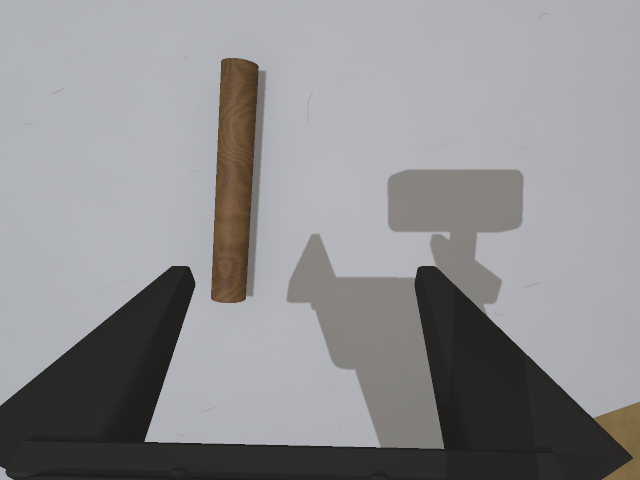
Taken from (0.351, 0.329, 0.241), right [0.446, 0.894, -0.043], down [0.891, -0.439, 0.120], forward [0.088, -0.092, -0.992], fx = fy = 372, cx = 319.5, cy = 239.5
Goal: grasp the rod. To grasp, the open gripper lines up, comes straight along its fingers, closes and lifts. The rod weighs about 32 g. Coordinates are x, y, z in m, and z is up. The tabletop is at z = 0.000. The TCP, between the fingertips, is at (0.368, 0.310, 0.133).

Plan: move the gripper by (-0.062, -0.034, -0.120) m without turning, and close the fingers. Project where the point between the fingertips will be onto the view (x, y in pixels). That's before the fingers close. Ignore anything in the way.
(225, 167)

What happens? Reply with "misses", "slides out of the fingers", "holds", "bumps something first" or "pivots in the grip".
holds

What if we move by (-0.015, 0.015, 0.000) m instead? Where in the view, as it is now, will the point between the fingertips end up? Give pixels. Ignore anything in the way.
(325, 206)

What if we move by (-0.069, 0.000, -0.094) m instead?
(260, 123)

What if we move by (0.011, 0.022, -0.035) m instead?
(375, 256)

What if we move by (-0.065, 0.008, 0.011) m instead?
(209, 43)

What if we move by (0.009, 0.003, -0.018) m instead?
(326, 284)

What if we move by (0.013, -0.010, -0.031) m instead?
(301, 298)

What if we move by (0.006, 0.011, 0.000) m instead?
(343, 277)
